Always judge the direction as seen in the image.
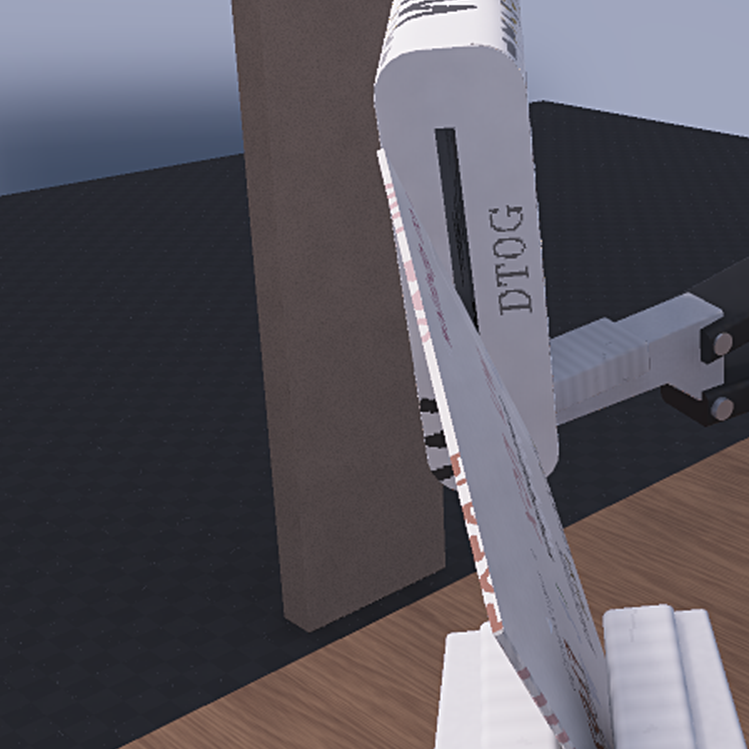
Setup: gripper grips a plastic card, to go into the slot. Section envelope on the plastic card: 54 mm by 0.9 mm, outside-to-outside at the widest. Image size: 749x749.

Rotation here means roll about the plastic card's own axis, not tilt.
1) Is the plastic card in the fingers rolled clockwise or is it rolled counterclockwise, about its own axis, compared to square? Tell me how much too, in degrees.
16.5° counterclockwise
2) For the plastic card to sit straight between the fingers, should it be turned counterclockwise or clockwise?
clockwise
